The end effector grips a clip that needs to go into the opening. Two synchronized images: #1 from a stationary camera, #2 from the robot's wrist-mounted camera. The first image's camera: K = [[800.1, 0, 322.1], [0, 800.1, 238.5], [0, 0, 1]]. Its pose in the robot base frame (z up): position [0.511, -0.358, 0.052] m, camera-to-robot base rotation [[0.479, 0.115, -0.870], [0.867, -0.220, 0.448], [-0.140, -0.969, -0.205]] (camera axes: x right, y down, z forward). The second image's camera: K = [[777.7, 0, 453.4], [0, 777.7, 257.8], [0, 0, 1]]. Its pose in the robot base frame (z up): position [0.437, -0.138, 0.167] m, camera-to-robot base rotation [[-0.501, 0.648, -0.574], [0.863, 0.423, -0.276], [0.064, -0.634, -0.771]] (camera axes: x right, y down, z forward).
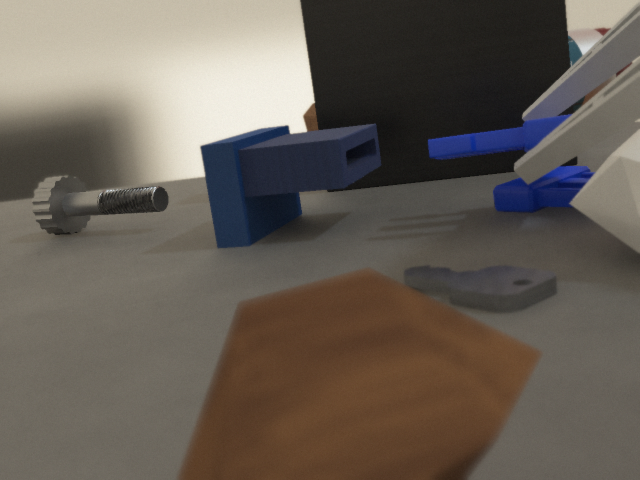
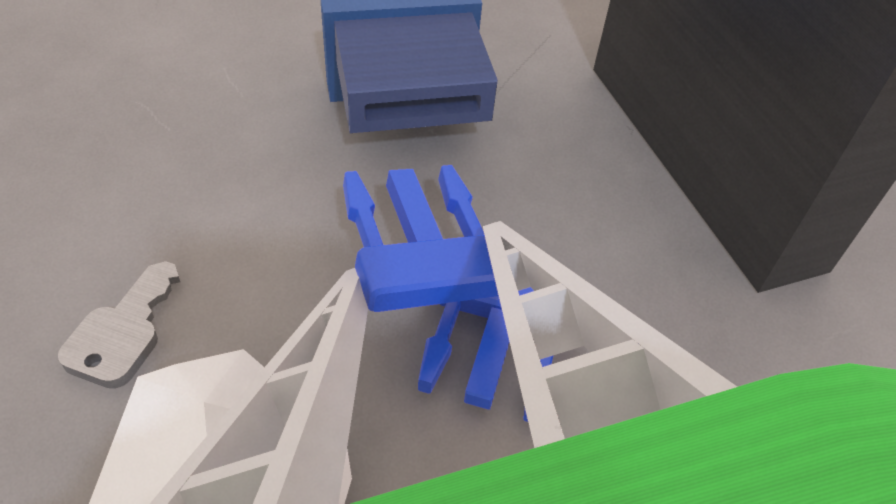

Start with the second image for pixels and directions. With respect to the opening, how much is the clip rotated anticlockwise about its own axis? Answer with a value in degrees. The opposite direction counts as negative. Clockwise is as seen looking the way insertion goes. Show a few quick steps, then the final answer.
Across its leading end, its midline runs from (343,179) to (451,172)
Matched to the opening, that would run from (343,186) to (452,166)
So it's rolled about 9° clockwise
Answer: -9
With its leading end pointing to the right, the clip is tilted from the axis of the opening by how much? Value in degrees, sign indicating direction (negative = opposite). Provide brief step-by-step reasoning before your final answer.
Leading end at (398,175)
30 mm back along its center line: (433,260)
If it were straight, that would be at (419,264)
The difference has a component of 14.9 px to the right
At about 4.23 px/mm, that's 14.9 / 4.23 = 3.5 mm
Its rear end leans asin(3.5 / 30) = 7° that way, so its leading end points to the left
Answer: -7
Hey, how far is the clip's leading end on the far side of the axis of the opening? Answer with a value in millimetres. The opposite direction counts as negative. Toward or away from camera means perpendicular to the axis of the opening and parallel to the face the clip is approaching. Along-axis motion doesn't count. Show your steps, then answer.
The second image: leading end at (398,175), opening at (423,107)
The first image: leading end at (433,150), opening at (362,153)
Let g be the gap along the axis, d the offset away from the second image's camera, and s the offset to the right in the second image
s ≈ -10.9 mm
In the second image it looks 15.1 mm out along the axis: 0.66 g + 0.75 d + 0.03 s = 15.1
In the first image it looks 21.5 mm out along the axis: 0.96 g + 0.09 d + 0.28 s = 21.5
Solving: g = 25.8 mm, d = -2.1 mm
Answer: -2.1
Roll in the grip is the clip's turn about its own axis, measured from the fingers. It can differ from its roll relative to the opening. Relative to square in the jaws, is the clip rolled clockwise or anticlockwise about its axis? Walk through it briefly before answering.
Across its leading end, its midline runs from (343,179) to (451,172)
Square in the fingers, that would run from (347,198) to (450,153)
So it's rolled about 27° clockwise
Answer: Clockwise
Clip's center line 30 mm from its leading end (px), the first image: (536,137)
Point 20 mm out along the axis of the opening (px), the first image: (422,147)
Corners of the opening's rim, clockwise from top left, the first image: (345,151), (374,137), (376,155), (348,171)
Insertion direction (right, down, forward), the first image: [-0.93, 0.06, 0.35]
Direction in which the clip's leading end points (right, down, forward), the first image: [-0.96, 0.10, 0.24]
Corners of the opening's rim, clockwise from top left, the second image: (364,104), (481,94), (479,111), (364,121)
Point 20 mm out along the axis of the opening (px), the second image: (436,156)
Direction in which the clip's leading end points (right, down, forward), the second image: [-0.32, -0.74, 0.60]
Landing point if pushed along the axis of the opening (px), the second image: (384,111)
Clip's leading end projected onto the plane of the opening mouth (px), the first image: (352,158)
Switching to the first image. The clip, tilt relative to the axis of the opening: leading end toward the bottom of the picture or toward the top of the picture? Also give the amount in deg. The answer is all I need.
Down, 2°
